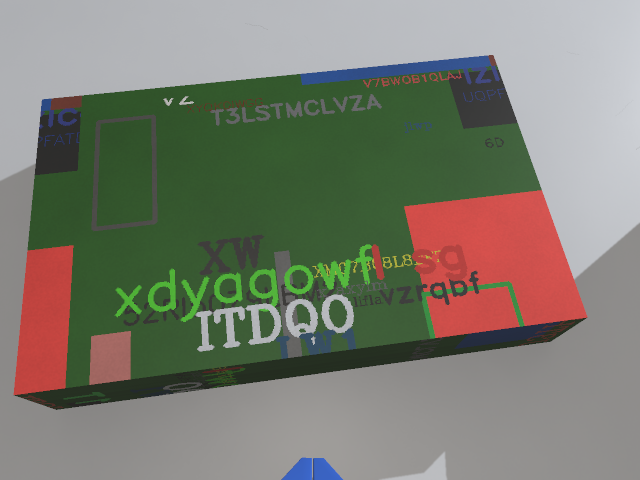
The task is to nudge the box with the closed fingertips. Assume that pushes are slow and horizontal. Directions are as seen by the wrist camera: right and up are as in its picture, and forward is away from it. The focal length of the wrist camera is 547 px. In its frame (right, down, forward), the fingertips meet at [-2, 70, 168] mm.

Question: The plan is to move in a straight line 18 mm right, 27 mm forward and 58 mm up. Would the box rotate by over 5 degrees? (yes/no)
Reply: yes

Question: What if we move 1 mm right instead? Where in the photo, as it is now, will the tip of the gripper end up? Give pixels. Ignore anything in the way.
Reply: [314, 468]

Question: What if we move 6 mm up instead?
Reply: [312, 449]
